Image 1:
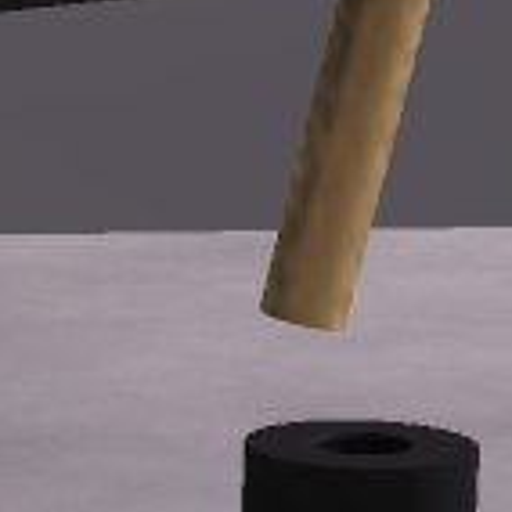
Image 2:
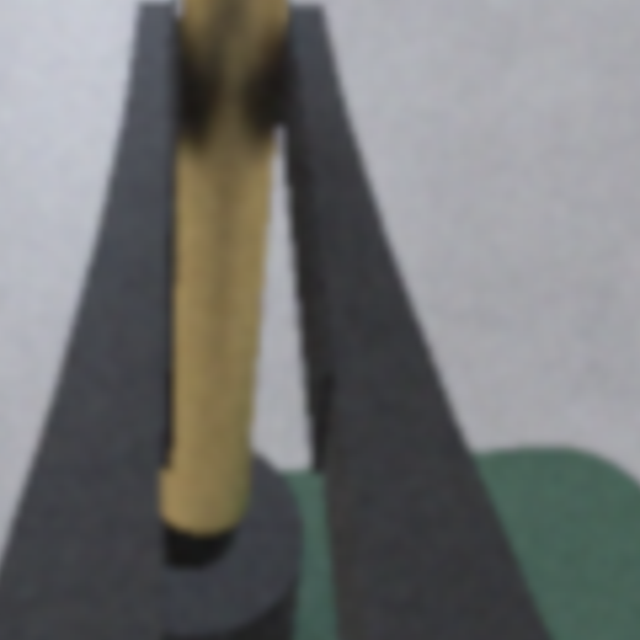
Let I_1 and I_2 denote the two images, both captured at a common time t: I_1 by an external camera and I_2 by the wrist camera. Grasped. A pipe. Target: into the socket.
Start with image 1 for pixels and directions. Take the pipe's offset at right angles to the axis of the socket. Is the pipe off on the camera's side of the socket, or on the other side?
the camera's side

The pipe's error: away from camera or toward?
Toward the camera.

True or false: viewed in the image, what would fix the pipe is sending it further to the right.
True

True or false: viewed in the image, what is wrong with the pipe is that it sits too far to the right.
False

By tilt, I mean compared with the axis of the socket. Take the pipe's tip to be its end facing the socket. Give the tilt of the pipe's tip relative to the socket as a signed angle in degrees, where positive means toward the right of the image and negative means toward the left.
-12°

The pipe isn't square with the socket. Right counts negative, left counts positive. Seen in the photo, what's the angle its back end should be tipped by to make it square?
12°

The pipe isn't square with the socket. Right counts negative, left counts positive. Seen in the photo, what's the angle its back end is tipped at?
-12°
